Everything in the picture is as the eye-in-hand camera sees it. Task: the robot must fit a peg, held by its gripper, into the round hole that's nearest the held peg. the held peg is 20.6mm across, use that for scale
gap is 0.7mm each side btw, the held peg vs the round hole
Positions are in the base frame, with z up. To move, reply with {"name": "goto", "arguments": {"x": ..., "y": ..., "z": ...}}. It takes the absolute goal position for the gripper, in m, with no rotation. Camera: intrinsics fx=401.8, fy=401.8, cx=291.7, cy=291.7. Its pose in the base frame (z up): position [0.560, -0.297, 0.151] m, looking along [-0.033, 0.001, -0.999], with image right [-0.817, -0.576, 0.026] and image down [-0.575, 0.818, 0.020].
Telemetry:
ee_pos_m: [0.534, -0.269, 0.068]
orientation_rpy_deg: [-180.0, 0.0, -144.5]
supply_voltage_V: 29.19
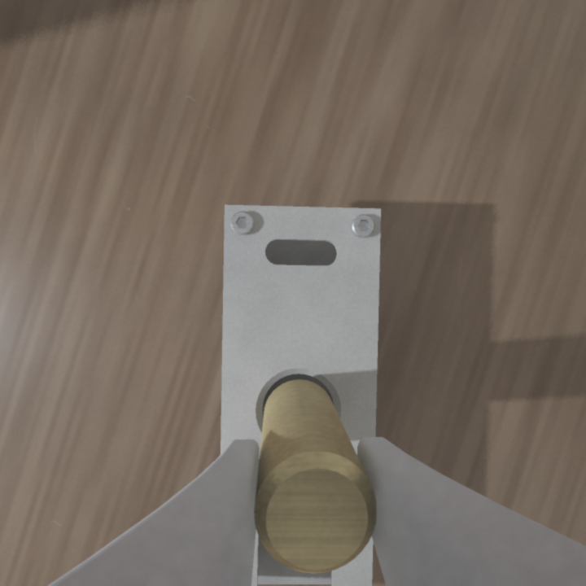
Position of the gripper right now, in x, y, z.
[0.534, -0.269, 0.068]
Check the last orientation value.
[-180.0, 0.0, -144.5]
